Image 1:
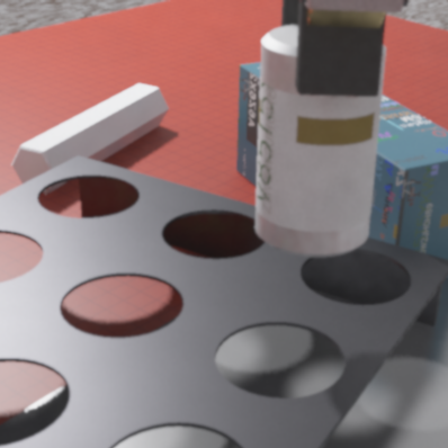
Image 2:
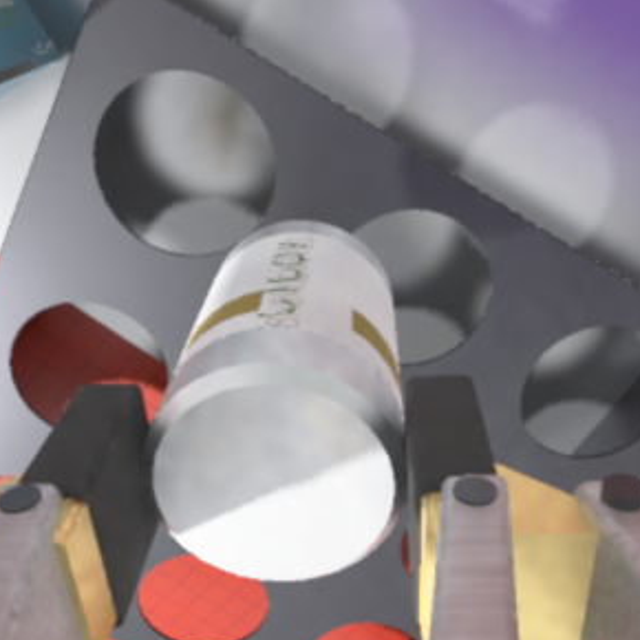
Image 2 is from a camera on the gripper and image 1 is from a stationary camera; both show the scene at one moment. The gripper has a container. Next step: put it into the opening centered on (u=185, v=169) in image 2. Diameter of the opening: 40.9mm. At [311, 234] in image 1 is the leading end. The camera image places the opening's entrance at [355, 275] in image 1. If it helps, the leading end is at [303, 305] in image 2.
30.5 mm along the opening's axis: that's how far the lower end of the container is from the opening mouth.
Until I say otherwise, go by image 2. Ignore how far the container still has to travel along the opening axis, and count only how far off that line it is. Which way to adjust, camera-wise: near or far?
Near.
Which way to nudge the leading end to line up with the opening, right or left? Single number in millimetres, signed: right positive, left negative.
-31
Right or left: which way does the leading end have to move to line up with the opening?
Left
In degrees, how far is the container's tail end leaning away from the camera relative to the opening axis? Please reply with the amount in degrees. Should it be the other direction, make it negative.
1.1
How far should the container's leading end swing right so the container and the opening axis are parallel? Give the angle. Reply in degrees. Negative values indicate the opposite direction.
-2.8
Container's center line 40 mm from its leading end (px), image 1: [319, 115]
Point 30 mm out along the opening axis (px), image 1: [363, 201]
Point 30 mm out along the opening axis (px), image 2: [163, 206]
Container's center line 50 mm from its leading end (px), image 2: [282, 436]
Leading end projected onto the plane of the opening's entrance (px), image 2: [304, 255]
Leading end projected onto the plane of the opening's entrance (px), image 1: [305, 313]
